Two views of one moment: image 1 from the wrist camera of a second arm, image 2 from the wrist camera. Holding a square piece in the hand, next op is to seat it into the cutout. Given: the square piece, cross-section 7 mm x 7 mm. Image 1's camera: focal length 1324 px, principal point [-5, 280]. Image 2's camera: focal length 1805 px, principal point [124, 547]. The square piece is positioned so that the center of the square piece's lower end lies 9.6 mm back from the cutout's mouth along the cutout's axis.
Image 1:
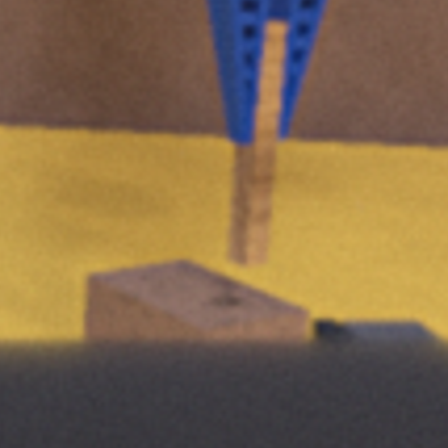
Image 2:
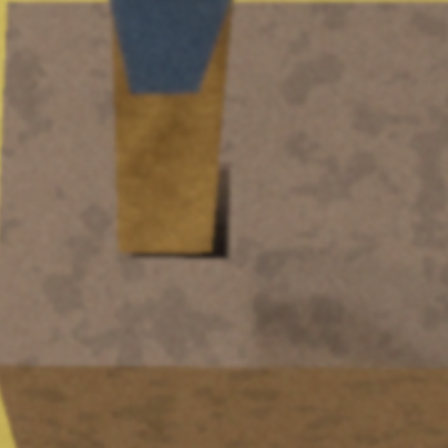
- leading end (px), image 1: [247, 261]
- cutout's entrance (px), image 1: [226, 300]
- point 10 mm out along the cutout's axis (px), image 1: [229, 261]
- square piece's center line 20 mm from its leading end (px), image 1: [253, 182]
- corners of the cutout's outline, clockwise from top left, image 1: [203, 297], [228, 293], [249, 302], [224, 306]
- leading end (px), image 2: [163, 209]
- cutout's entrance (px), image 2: [181, 211]
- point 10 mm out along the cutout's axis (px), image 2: [180, 153]
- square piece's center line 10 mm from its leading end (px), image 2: [165, 146]
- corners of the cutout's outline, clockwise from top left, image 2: [133, 166], [230, 166], [230, 256], [131, 255]
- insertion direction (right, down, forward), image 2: [0.03, 0.26, 0.96]
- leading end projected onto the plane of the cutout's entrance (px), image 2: [165, 262]
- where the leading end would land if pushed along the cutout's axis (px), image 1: [243, 298]

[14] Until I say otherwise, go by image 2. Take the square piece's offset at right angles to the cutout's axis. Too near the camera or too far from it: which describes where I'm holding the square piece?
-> Too near the camera.

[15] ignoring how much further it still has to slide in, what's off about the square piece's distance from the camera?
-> it's too close

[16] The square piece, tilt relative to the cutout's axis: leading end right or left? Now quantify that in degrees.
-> 1 degree left

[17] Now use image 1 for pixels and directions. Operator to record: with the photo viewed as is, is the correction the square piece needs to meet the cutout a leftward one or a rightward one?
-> Leftward
